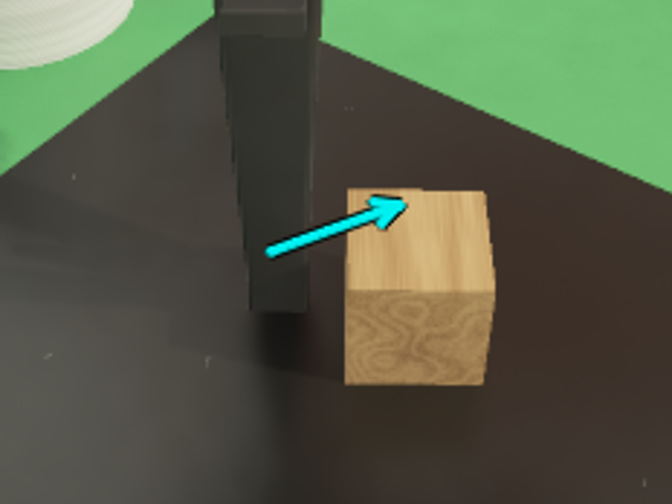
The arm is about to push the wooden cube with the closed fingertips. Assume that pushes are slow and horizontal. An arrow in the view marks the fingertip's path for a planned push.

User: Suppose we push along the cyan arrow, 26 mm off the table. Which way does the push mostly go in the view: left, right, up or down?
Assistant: right

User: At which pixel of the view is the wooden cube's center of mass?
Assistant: (414, 287)

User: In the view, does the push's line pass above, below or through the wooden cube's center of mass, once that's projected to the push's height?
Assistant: Above it

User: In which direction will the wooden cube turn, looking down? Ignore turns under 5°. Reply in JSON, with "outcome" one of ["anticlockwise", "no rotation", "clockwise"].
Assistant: {"outcome": "clockwise"}
